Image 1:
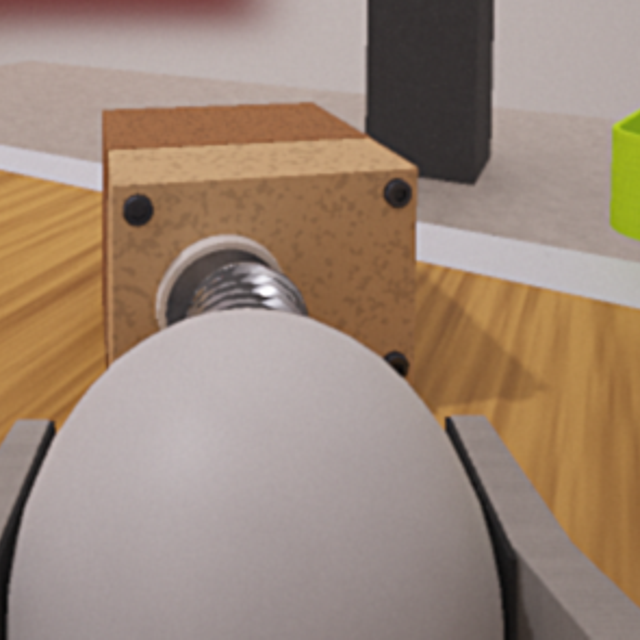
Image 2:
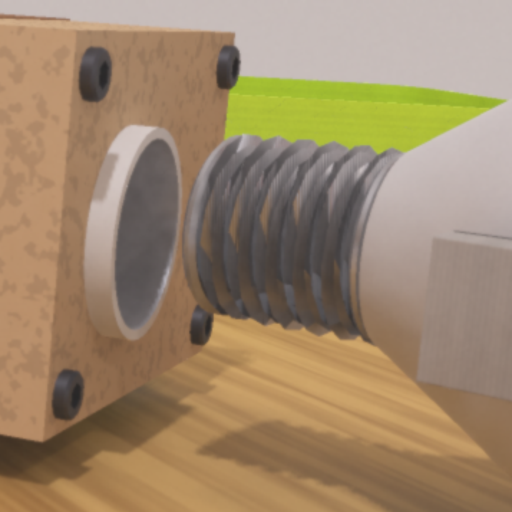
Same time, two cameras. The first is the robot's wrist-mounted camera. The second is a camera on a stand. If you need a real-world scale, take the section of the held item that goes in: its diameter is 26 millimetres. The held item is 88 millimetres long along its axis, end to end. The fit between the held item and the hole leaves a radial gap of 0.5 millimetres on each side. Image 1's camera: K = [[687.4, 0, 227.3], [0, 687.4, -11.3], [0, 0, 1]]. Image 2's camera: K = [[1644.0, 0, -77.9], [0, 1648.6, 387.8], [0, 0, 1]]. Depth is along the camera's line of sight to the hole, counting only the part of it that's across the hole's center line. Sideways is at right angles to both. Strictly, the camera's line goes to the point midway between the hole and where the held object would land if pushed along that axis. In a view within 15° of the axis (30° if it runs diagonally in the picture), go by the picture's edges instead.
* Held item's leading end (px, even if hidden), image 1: (247, 319)
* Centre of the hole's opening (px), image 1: (225, 308)
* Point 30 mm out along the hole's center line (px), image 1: (259, 390)
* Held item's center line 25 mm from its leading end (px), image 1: (248, 393)
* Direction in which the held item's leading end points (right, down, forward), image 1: [0.02, -0.03, 1.00]
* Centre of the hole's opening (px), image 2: (148, 234)
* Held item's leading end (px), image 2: (225, 224)
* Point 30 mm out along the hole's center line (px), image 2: (362, 261)
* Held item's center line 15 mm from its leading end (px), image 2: (324, 238)
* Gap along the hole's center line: 10.2 mm
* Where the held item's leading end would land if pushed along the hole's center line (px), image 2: (155, 216)
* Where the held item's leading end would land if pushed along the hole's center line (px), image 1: (236, 296)
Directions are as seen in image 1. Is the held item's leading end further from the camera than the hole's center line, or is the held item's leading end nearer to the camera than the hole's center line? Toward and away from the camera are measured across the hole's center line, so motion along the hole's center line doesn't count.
Nearer
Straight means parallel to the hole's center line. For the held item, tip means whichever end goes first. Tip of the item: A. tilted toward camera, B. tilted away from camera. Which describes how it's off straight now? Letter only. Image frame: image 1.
B
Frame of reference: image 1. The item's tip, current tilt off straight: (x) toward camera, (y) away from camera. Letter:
y
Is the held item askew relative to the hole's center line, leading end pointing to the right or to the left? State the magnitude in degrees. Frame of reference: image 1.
12° right
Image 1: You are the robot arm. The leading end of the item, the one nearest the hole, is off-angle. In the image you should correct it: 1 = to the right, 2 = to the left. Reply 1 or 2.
2
